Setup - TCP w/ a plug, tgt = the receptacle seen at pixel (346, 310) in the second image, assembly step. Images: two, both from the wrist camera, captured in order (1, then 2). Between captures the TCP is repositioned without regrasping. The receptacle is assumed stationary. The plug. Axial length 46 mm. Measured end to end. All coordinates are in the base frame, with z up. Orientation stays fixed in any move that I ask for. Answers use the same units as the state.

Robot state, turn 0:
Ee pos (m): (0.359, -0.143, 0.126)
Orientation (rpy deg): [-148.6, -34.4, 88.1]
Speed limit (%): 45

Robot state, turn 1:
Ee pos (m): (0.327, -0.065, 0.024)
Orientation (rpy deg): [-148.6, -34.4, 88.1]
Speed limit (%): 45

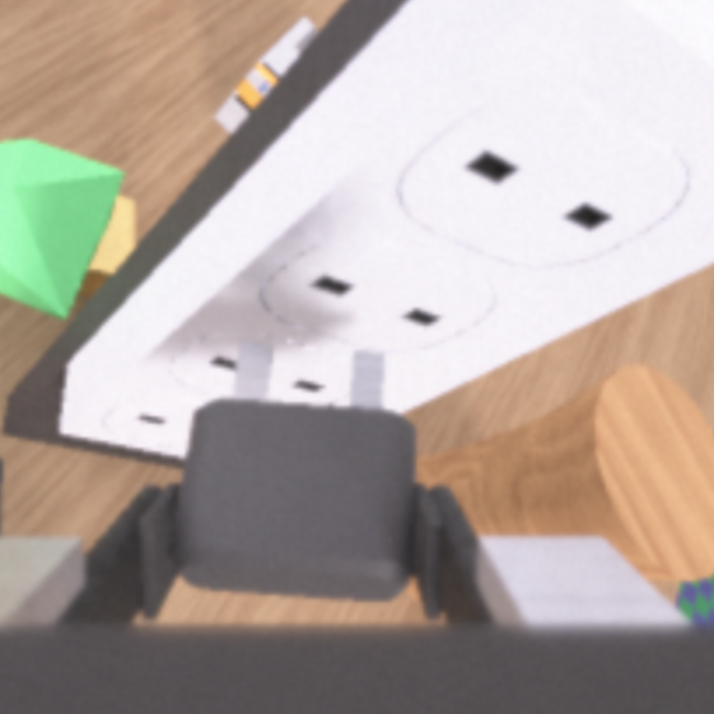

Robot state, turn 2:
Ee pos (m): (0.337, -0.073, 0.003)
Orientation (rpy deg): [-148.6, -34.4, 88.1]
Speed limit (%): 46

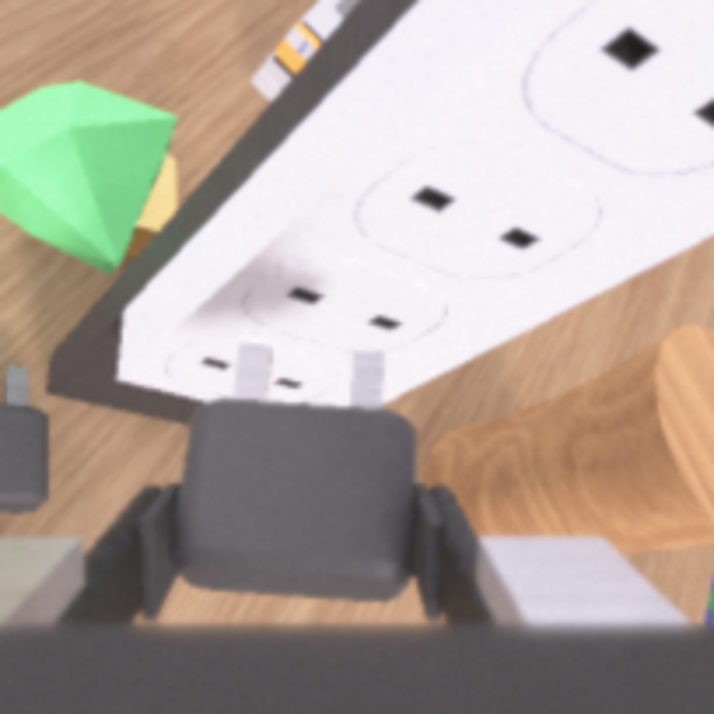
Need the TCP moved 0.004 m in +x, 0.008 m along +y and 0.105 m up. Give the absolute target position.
(0.341, -0.065, 0.108)
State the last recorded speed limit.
46%
